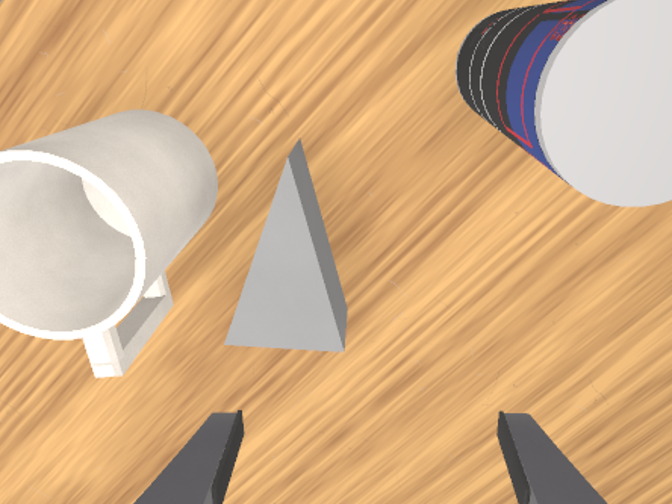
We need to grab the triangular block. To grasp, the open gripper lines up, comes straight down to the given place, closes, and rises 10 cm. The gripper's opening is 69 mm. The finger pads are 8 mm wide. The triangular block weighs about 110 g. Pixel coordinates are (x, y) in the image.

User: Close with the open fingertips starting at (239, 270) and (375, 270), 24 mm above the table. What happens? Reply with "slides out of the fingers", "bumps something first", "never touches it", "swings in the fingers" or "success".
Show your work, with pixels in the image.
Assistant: Way in: clear.
The fingers overlap it by 18 mm from their tips.
Width at the pads: 40 mm
Once gripped, the pads press on it about 15° from head-on.
Weight: about 110 g
Center of mass: (291, 270), 2 mm horizontally from the middle of where it's gripped
The pads can hold that.
Answer: success
